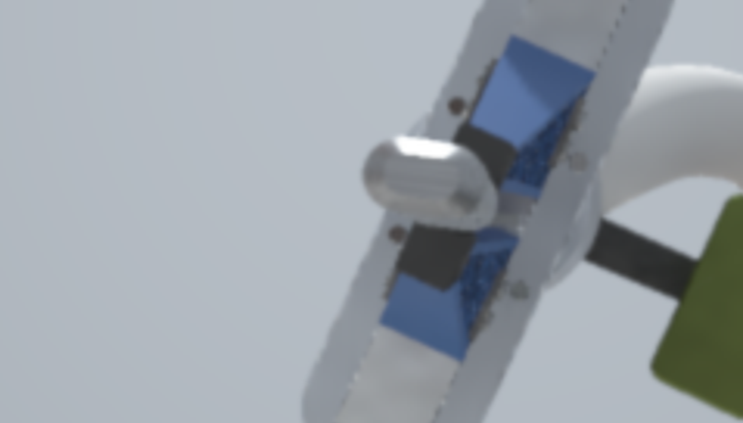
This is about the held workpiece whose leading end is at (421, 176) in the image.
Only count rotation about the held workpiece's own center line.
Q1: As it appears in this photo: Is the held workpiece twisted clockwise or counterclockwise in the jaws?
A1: Counterclockwise
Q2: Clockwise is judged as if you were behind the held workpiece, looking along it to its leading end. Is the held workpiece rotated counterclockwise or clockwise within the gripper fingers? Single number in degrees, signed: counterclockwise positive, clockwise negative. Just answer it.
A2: -17
